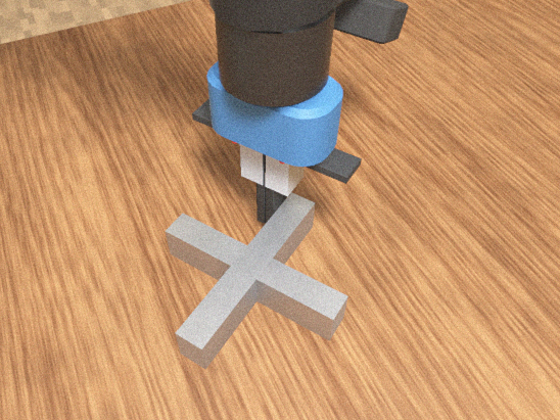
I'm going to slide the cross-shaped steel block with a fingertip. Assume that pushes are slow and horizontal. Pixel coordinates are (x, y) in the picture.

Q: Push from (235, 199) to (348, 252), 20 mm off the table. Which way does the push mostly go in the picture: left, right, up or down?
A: right

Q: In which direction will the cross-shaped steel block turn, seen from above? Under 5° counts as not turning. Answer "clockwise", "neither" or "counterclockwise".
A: clockwise
